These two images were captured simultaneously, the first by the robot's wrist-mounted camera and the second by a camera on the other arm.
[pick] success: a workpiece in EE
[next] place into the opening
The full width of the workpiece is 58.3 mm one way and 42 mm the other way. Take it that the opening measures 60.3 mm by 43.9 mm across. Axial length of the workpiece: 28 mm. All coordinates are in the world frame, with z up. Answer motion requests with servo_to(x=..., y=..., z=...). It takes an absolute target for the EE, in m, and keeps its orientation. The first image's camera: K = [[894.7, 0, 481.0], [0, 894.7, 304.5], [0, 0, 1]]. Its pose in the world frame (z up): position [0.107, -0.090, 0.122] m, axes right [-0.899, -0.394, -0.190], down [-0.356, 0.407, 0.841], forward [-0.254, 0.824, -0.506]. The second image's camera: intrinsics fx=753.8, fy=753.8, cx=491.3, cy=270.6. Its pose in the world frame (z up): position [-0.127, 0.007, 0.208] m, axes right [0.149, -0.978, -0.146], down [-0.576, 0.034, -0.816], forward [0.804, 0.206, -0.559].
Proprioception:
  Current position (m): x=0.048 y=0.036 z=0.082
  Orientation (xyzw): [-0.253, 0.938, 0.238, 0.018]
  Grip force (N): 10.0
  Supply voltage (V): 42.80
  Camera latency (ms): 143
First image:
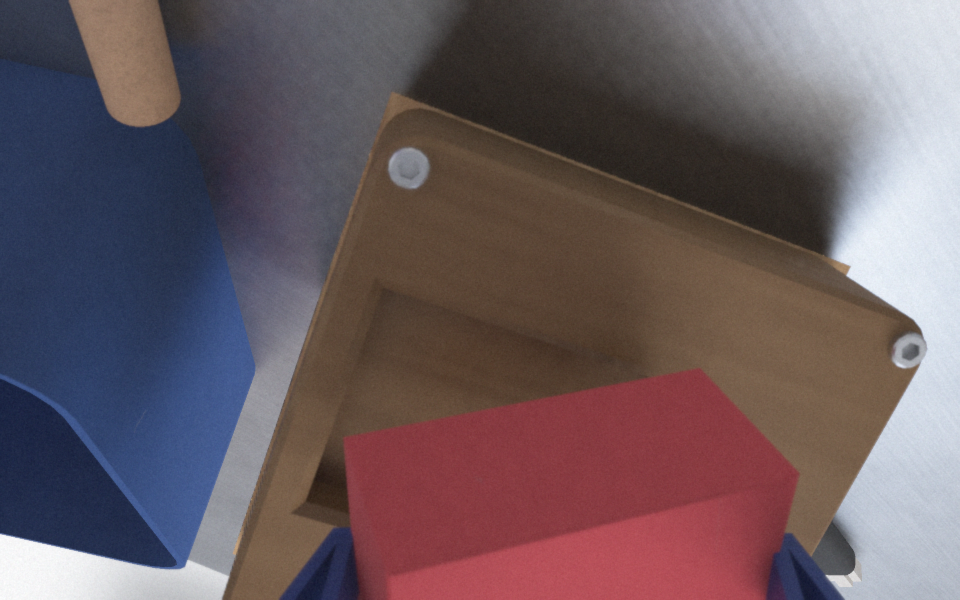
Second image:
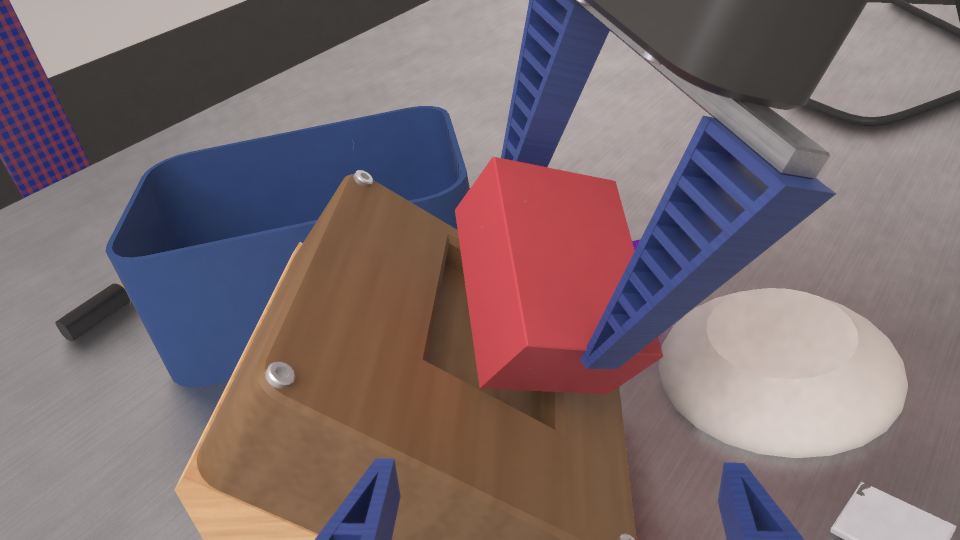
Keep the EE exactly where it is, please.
servo_to(x=0.048, y=0.036, z=0.082)
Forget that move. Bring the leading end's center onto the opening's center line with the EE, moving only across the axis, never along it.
servo_to(x=0.051, y=0.036, z=0.082)
